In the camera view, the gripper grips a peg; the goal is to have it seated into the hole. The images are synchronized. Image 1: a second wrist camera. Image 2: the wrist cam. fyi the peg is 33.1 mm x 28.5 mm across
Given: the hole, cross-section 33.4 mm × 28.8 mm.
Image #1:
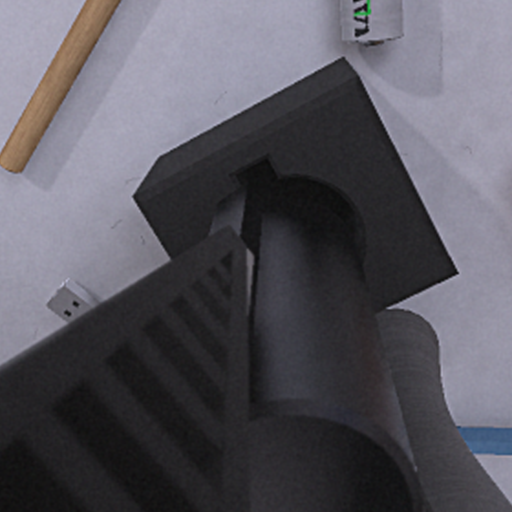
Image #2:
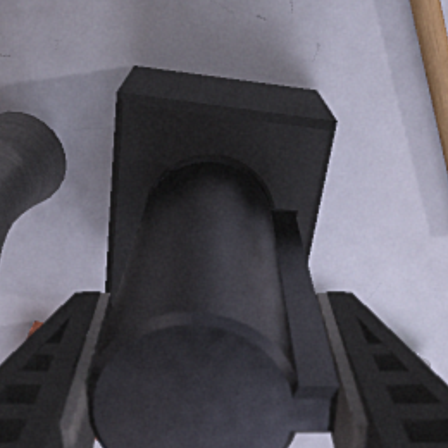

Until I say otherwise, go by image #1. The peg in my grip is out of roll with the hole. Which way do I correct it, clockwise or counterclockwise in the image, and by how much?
Clockwise, by 7°.

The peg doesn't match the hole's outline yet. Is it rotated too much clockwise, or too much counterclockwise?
It's rotated too much counterclockwise.

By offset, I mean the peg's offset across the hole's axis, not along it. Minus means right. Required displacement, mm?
-1 mm

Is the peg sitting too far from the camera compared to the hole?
Yes

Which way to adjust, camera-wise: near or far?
Near.

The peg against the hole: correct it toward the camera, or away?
toward the camera
